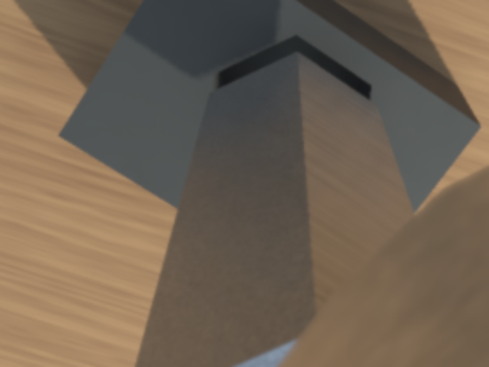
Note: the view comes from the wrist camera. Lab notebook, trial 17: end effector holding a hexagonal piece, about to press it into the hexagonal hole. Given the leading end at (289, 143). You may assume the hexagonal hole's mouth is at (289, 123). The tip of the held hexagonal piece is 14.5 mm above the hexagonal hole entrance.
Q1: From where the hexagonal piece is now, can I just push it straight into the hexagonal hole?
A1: Yes. It's lined up and straight, so slide it straight in.
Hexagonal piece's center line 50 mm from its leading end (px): (292, 235)
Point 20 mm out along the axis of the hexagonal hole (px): (289, 152)
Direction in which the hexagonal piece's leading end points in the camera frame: [-0.03, -0.32, 0.95]
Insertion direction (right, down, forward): [-0.01, -0.33, 0.94]
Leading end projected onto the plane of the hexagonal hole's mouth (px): (290, 123)
